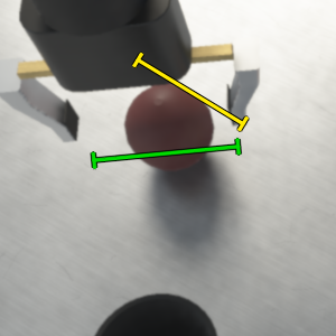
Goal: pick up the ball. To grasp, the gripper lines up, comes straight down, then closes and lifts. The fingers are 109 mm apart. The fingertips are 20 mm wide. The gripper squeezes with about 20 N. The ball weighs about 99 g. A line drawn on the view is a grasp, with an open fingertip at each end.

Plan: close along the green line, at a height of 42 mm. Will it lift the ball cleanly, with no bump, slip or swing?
No
